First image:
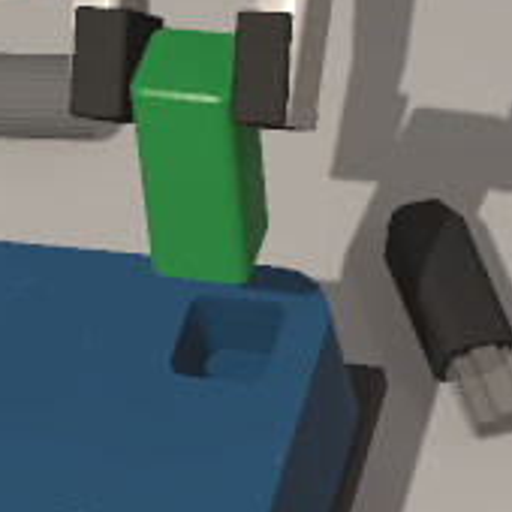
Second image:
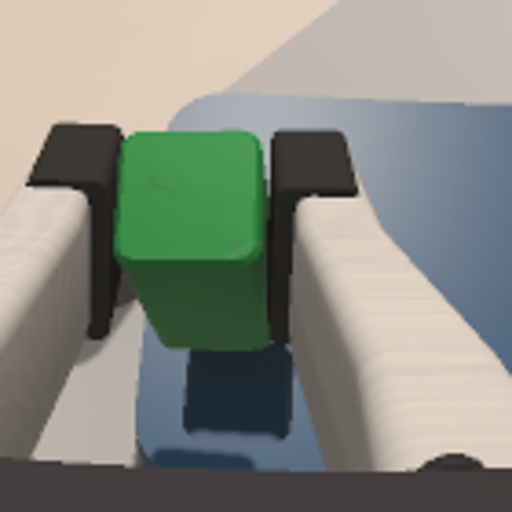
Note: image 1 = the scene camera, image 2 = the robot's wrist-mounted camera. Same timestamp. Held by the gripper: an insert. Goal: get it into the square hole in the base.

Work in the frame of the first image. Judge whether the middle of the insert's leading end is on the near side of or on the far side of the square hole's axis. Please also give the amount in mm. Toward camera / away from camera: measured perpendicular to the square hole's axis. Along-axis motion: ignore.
near side, 5.1 mm

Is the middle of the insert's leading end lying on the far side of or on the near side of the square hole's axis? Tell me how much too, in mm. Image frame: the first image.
near side, 5.1 mm

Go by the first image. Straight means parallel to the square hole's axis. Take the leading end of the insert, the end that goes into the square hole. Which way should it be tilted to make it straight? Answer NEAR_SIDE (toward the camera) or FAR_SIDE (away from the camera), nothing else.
FAR_SIDE

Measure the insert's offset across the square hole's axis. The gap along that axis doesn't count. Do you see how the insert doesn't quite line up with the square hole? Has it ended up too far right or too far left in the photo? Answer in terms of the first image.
It's ended up too far right.

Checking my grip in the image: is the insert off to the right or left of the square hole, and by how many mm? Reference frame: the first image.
Right, 2.0 mm

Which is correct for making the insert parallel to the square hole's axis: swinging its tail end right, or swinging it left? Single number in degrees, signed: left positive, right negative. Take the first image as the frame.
+9
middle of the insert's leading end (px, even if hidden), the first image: (210,248)
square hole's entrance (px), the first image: (227,338)
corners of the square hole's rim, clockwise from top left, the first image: (193,293), (289,302), (263,384), (165,373)
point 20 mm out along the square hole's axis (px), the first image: (205,269)
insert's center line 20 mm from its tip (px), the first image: (201,161)
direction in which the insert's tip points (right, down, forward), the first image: [0.17, 0.71, 0.68]
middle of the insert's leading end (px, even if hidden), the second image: (217,295)
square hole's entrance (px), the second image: (239,391)
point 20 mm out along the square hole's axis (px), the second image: (242,346)
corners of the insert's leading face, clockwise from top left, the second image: (167,246), (270,246), (269,346), (162,346)
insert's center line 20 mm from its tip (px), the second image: (205,254)
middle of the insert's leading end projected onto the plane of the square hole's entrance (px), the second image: (215,371)
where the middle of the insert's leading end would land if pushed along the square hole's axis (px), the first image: (245,355)
